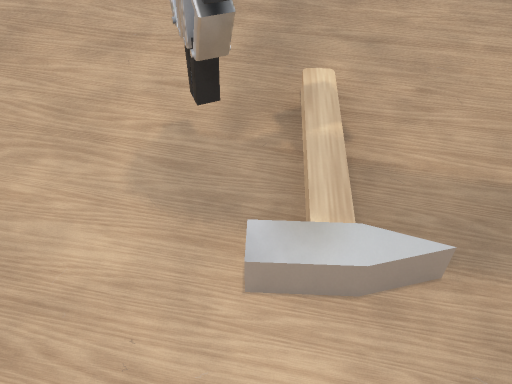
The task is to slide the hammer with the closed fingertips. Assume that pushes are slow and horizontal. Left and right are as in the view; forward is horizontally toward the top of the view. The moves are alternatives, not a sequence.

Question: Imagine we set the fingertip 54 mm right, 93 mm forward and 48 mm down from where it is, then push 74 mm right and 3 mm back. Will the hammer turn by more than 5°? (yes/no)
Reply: yes

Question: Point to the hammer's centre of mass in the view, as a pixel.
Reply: [326, 246]

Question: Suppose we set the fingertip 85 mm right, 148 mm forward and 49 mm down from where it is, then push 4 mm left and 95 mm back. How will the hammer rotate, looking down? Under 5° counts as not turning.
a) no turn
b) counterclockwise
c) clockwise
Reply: a
